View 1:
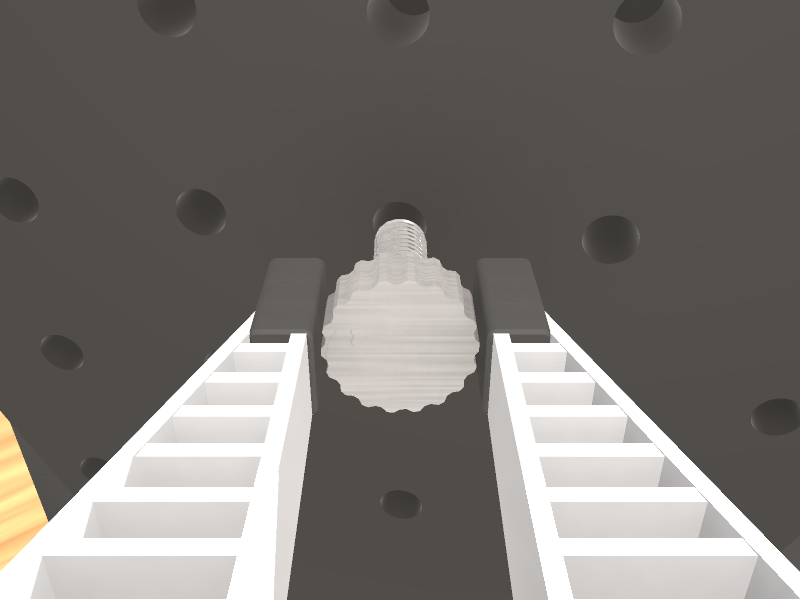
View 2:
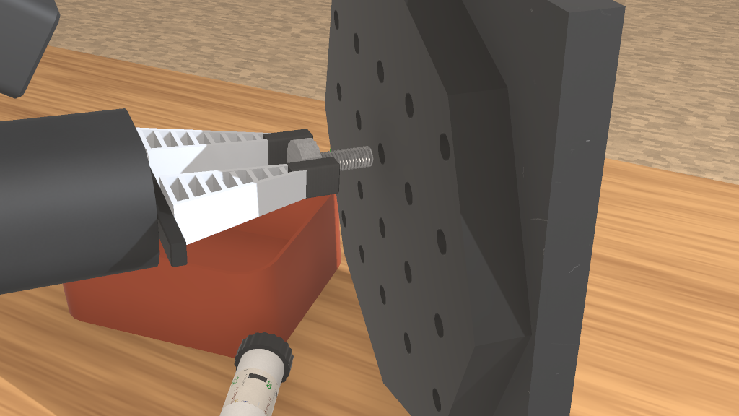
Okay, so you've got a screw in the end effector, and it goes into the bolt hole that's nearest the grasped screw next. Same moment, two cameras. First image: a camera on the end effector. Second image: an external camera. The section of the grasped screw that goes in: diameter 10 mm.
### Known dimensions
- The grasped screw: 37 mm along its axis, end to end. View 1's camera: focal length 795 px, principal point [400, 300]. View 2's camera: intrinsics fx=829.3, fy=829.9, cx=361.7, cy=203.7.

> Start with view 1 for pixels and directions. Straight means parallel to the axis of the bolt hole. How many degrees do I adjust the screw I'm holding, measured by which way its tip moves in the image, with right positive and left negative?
7°

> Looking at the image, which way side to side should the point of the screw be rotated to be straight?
Right

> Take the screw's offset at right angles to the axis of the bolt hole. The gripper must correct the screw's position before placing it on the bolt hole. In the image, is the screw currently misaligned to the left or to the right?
To the right

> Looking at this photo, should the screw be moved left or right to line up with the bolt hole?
It should be moved left.

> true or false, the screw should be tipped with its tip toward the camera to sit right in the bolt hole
true

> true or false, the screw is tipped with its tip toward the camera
false

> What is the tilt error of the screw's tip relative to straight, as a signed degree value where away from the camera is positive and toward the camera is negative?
+6°
